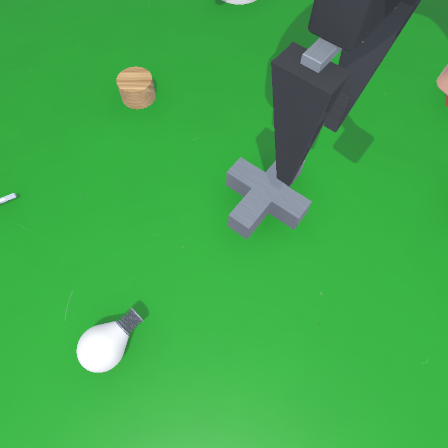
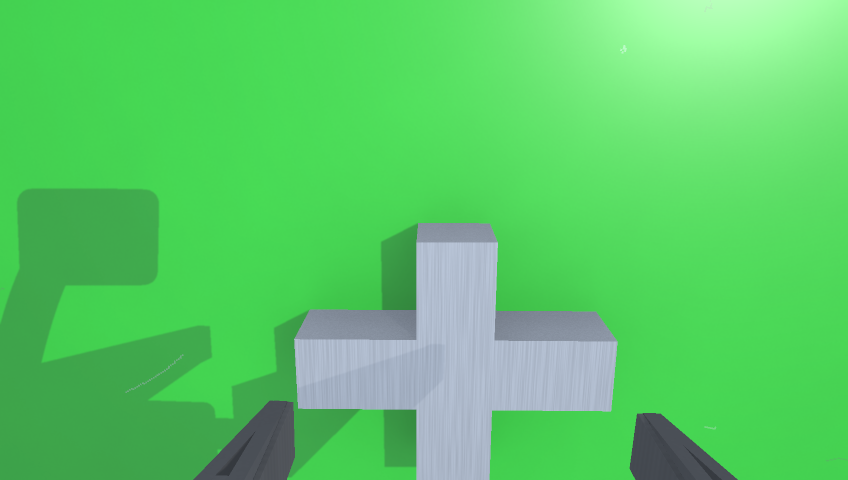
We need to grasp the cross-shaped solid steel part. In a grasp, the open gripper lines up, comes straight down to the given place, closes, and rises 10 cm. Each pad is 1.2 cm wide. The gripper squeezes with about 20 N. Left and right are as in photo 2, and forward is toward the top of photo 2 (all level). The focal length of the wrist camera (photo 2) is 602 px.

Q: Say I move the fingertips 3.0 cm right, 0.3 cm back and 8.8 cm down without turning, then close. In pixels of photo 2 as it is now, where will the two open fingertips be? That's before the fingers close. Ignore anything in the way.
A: [445, 285] and [635, 291]

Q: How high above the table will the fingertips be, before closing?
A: 1.0 cm

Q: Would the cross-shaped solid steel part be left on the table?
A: Yes.
